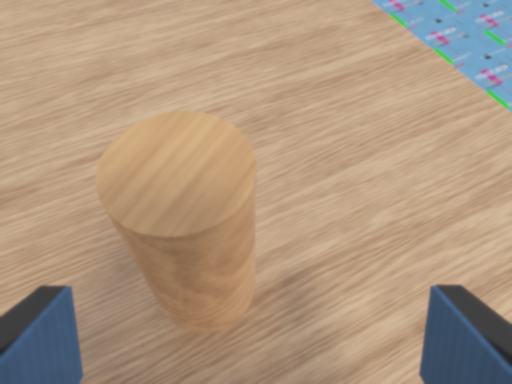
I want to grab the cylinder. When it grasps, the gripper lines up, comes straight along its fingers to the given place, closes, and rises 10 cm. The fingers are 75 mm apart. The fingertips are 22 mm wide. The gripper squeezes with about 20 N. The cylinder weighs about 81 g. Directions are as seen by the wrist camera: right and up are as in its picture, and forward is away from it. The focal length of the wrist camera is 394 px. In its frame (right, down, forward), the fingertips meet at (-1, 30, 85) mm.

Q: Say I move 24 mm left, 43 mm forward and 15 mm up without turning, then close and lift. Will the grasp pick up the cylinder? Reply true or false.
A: true

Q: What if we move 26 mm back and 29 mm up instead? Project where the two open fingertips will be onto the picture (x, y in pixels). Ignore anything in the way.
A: (0, 198) and (496, 198)

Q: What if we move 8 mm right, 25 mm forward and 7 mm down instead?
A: (145, 325) and (412, 324)

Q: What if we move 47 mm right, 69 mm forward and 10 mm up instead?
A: (278, 242) and (469, 242)

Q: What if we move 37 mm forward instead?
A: (132, 289) and (373, 289)

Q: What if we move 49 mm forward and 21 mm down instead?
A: (143, 342) and (362, 342)

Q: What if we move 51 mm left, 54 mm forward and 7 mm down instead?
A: (3, 296) and (216, 296)
